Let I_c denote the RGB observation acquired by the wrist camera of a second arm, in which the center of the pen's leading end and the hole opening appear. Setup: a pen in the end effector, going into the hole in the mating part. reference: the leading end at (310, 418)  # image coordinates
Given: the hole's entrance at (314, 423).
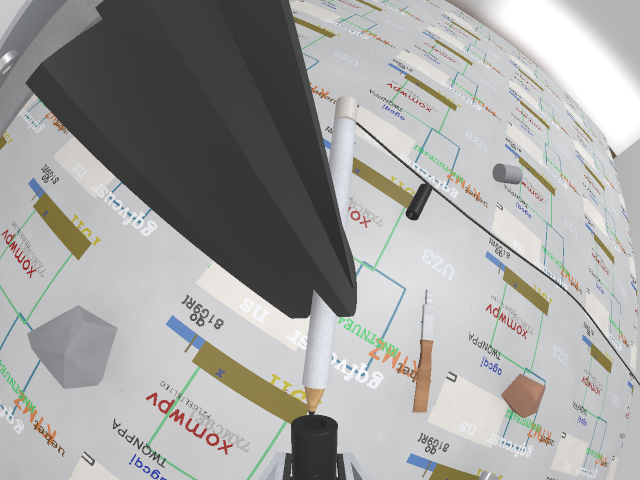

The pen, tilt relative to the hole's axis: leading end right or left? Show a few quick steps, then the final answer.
Leading end at (310, 418)
50 mm back along its center line: (329, 268)
If it were straight, that would be at (311, 266)
The difference has a component of 18.0 px right
At about 3.19 px/mm, that's 18.0 / 3.19 = 5.6 mm
Its rear end leans asin(5.6 / 50) = 6° that way, so its leading end points left
=> left
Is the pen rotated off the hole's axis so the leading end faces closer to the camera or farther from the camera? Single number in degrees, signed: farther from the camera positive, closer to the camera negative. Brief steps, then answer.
If it were straight, the pen would be seen about 64° from end-on
It's seen about 67° from end-on
Its rear end leans 67 - 64 = 3° farther from the camera, so its leading end points closer to the camera
=> -3
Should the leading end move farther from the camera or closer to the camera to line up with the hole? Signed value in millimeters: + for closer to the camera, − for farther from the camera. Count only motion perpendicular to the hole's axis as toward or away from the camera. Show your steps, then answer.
Leading end at (310, 418), hole at (314, 423)
Gap along the axis ≈ 4.2 mm
Pushed straight in, it lands at (310, 428)
Its miss has a component of 5.2 px closer to the camera
Scale that way ≈ 1.32 px/mm
Offset = 5.2 / 1.32 = 3.9 mm
=> -3.9
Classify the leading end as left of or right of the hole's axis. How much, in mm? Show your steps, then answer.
Leading end at (310, 418), hole at (314, 423)
Gap along the axis ≈ 4.2 mm
Pushed straight in, it lands at (310, 428)
Its miss has a component of 3.4 px left
Scale that way ≈ 2.99 px/mm
Offset = 3.4 / 2.99 = 1.1 mm
=> left, 1.1 mm
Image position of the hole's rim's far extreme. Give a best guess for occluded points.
(314, 417)
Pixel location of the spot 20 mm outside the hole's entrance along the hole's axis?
(314, 370)
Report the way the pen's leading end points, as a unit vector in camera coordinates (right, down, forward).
[-0.12, 0.97, -0.19]
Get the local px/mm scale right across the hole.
2.9
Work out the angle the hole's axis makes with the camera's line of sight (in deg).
62°
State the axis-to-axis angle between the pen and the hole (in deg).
7°
